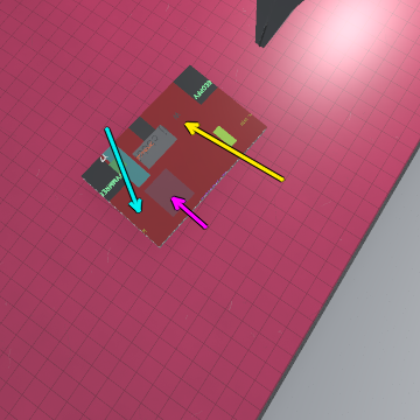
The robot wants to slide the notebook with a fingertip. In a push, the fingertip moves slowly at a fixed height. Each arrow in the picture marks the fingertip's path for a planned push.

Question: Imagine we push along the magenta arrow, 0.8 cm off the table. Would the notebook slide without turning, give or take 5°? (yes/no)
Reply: no
